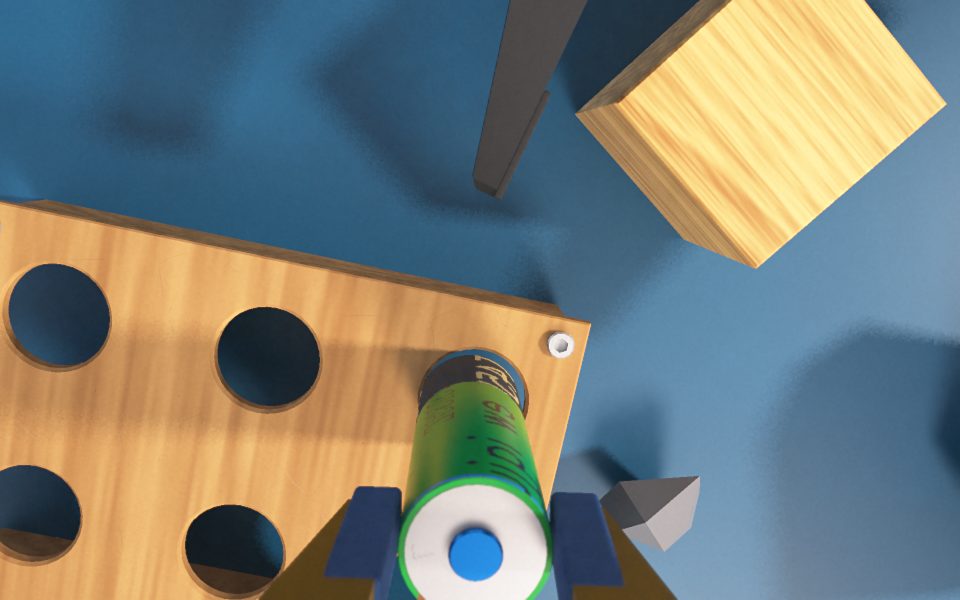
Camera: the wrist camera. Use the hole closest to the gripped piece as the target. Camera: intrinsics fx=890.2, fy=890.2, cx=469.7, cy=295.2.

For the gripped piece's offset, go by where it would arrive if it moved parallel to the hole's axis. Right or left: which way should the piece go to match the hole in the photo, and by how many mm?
Right, 1 mm
